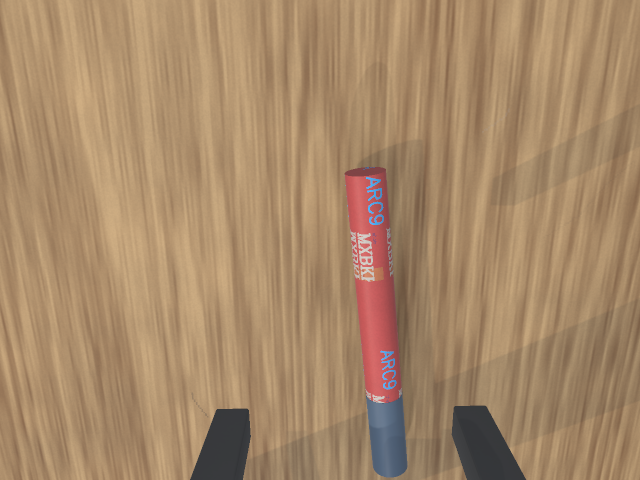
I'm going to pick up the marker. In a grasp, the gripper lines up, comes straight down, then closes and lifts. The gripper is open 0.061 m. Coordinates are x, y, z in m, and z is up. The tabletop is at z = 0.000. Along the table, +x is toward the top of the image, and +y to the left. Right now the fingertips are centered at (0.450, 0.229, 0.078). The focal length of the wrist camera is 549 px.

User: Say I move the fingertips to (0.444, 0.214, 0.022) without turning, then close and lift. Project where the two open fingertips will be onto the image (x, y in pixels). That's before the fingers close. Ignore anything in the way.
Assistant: (307, 346) and (459, 344)

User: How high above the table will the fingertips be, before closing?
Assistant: 0.022 m

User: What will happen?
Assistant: The fingers miss it, and close on air.

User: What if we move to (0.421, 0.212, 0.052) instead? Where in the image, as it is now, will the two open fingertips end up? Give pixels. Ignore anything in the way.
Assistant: (310, 443) and (478, 441)

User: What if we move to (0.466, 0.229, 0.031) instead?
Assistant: (264, 306) and (427, 304)

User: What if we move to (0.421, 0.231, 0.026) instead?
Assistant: (266, 400) and (415, 398)

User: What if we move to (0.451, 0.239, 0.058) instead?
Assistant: (230, 381) and (411, 379)

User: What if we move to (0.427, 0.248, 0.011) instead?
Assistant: (228, 366) and (369, 364)

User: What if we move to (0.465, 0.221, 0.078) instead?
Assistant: (275, 381) and (484, 379)
